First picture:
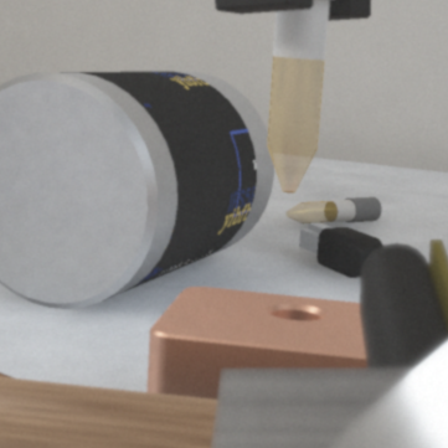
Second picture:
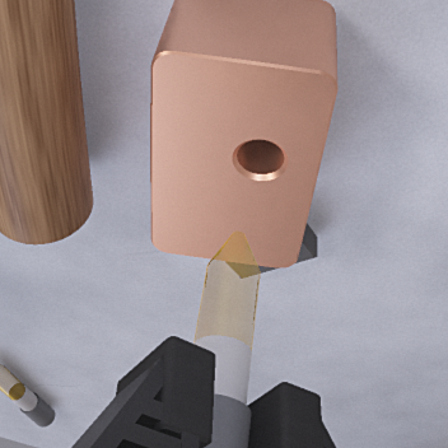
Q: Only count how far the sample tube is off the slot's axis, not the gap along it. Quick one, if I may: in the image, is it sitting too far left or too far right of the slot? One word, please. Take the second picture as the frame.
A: left
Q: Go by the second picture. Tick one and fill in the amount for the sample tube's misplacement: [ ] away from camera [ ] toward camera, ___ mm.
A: Toward camera, 3.2 mm
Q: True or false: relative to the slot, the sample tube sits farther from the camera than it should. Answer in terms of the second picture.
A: False
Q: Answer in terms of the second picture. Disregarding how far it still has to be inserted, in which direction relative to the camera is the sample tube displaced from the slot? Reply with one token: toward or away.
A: toward
